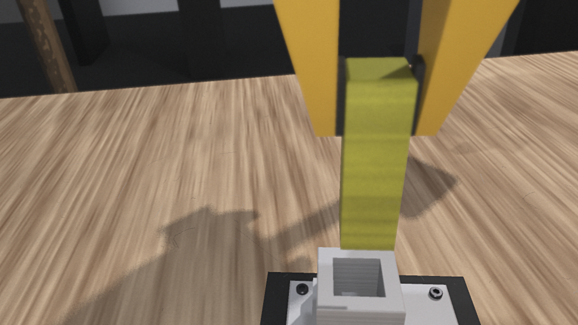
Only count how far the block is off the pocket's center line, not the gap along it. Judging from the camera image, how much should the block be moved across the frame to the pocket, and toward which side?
1.2 mm toward the left
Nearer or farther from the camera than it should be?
nearer
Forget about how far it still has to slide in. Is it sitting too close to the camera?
Yes
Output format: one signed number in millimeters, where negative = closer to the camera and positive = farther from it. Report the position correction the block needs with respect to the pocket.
2.7
